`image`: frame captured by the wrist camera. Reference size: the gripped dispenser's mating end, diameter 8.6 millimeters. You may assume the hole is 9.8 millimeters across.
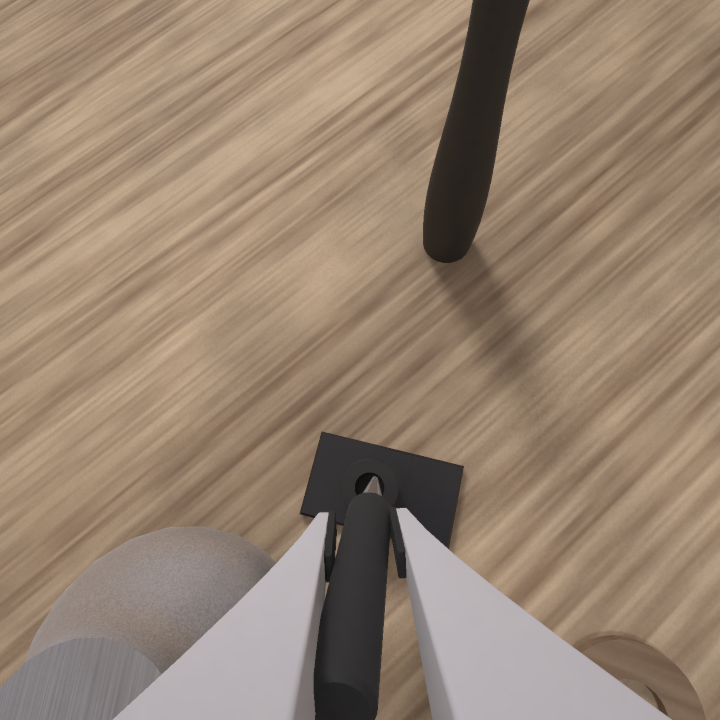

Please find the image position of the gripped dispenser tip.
(375, 478)
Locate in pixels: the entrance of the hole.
(369, 487)
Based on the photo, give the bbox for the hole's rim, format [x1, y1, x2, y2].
[354, 472, 384, 503]
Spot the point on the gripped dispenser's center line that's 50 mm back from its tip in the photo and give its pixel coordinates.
(357, 586)
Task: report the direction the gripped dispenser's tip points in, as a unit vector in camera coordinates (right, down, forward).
[0.11, -0.20, 0.97]
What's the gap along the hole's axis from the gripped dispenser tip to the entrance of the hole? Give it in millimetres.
Can't tell exactly when looking along the axis: probably 0 to 14 mm. A look from the side would settle it.
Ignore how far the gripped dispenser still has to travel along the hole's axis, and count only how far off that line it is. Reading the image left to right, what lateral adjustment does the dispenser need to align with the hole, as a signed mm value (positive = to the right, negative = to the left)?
-2.1 mm
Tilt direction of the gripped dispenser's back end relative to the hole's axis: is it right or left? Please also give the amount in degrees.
left, 3°
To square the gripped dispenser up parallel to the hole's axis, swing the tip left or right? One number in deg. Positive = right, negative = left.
-3
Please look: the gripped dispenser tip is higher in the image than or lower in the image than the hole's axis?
higher
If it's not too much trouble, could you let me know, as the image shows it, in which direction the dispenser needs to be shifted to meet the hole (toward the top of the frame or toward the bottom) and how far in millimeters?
Toward the bottom of the frame, 2.6 mm
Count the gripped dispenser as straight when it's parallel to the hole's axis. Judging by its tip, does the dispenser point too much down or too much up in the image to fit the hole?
up
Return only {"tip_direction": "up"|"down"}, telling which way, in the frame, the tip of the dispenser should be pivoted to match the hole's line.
{"tip_direction": "down"}
